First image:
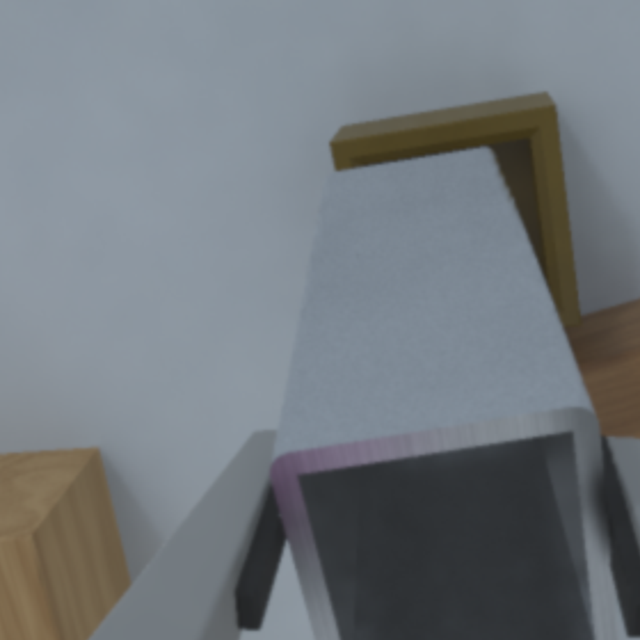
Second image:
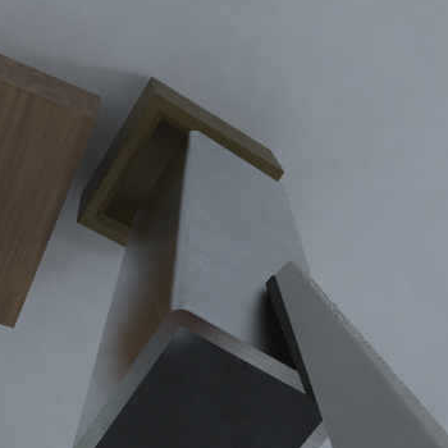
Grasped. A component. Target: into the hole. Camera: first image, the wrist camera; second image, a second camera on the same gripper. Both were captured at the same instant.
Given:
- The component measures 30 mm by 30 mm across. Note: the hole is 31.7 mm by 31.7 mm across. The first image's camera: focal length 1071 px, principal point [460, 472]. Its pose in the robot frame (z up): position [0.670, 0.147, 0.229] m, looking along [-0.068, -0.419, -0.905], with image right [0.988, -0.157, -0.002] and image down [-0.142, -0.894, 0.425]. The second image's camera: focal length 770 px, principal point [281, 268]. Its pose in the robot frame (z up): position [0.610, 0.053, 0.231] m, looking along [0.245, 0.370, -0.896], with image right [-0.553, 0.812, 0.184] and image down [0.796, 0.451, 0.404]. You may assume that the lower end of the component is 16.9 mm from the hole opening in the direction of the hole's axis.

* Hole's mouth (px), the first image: [459, 237]
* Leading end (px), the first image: [422, 244]
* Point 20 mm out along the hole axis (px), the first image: [459, 263]
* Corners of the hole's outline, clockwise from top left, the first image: [362, 167], [531, 139], [552, 304], [393, 328]
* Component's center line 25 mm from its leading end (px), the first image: [427, 294]
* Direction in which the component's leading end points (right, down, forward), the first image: [-0.06, -0.49, 0.87]
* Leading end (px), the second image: [210, 205]
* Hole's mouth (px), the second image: [181, 197]
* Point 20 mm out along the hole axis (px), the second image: [187, 222]
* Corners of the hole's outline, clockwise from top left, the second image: [161, 119], [259, 178], [200, 267], [102, 216]
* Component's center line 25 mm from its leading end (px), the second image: [210, 241]
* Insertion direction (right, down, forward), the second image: [-0.18, -0.40, 0.90]
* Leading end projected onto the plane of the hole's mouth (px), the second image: [204, 185]
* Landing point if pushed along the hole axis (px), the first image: [425, 224]
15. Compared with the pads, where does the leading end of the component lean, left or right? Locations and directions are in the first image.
Left
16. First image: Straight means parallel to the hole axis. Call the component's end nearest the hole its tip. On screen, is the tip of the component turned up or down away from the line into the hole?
up
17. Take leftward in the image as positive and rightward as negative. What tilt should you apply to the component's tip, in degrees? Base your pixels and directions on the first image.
-3.6°
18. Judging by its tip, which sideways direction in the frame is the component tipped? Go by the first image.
Left
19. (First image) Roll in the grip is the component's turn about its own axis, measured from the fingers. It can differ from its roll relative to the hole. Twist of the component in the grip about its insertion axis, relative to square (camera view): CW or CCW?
CCW
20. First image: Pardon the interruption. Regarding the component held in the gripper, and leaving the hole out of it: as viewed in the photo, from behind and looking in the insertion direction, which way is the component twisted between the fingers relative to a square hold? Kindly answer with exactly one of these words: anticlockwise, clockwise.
anticlockwise
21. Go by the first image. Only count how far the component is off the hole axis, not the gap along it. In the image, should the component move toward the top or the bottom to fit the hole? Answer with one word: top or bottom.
bottom
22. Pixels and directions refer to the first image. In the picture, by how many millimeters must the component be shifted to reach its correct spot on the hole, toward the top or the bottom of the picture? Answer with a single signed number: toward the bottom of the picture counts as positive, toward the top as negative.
+2.5 mm
